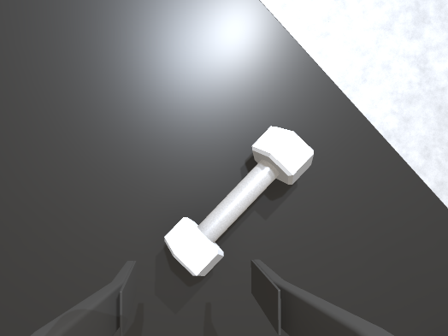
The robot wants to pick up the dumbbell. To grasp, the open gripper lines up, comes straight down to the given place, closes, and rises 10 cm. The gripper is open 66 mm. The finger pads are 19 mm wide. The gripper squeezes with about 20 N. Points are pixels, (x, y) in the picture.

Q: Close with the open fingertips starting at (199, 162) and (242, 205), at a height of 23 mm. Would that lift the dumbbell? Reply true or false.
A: false
